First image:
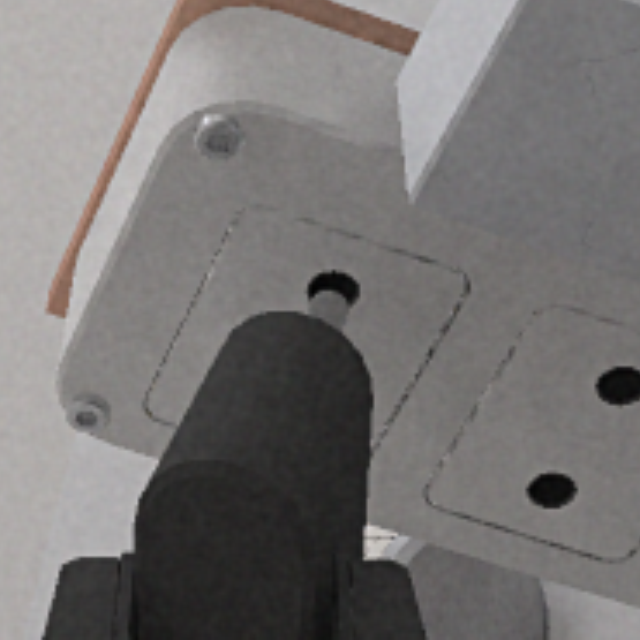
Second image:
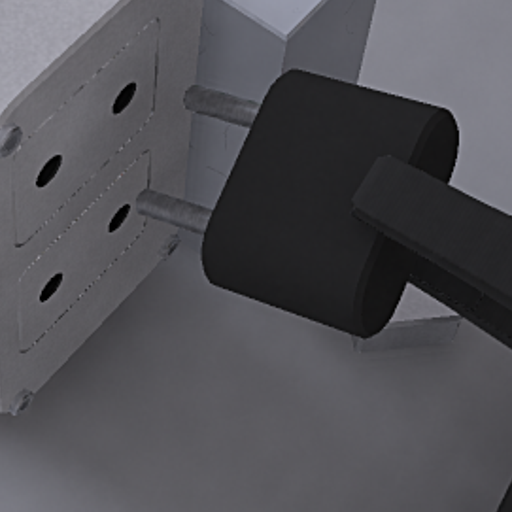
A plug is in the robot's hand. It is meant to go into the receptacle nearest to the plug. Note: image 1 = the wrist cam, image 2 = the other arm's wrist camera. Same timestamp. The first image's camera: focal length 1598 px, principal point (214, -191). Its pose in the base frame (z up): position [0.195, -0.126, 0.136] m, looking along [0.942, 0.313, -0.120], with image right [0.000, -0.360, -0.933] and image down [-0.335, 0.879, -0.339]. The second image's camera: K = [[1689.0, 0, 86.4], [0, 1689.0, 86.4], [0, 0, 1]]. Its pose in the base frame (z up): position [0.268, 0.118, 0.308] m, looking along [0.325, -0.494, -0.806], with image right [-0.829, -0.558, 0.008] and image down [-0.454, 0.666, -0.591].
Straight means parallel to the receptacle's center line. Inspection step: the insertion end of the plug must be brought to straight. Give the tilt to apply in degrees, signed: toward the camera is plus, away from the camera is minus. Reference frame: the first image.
14°

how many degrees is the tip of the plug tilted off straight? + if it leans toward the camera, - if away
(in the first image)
-14°

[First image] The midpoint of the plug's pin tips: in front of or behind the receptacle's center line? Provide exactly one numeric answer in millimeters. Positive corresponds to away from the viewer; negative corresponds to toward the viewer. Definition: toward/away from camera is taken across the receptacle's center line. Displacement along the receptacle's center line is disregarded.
-5.6

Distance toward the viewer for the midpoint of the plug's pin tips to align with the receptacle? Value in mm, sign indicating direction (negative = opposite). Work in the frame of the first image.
-5.6

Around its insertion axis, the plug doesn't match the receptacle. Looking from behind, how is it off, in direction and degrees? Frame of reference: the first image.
Counter-clockwise by 21°

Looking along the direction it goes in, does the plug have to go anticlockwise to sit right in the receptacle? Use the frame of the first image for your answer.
No

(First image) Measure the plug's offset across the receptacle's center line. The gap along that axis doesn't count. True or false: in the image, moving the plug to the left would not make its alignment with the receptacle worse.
True

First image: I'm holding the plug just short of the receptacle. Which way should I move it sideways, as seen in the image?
Left.

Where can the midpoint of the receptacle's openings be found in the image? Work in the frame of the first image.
(302, 348)

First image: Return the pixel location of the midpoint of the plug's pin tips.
(326, 383)

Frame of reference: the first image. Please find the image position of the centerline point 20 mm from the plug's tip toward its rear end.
(283, 490)

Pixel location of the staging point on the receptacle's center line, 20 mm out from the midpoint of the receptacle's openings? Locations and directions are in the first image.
(304, 483)

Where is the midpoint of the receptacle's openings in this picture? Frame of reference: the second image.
(87, 134)

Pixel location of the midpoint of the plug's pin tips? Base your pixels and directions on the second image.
(165, 148)

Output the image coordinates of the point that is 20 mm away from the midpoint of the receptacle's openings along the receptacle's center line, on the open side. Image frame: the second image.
(183, 201)

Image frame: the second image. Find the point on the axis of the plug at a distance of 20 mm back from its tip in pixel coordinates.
(271, 181)

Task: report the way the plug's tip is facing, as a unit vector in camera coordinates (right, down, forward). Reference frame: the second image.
[-0.80, -0.24, 0.55]

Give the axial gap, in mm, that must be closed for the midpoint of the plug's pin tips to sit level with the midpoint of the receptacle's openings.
11.3 mm

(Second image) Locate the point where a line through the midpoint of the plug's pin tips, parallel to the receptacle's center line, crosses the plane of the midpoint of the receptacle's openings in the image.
(111, 111)

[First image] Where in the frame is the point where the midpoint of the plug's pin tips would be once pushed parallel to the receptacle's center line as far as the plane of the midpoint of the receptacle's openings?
(324, 311)

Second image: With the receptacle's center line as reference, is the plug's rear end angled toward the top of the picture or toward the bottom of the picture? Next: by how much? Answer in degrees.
15° up

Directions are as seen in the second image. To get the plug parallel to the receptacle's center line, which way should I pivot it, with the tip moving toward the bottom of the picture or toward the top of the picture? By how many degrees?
15° up
